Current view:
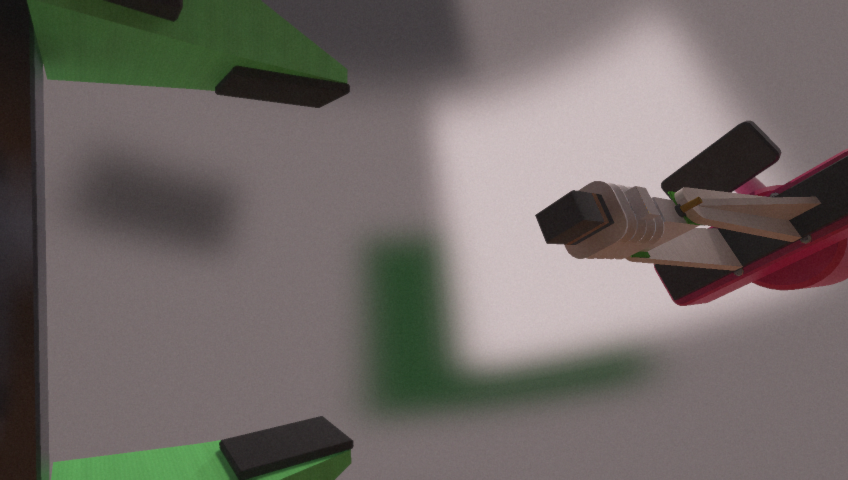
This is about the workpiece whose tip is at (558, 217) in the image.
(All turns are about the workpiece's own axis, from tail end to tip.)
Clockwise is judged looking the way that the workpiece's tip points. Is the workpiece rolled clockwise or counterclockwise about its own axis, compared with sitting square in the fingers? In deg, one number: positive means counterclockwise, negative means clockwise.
4

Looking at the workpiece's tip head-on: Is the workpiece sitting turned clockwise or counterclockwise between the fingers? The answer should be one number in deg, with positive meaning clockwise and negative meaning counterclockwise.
4

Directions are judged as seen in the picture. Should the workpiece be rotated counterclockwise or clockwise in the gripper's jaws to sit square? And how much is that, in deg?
4° counterclockwise
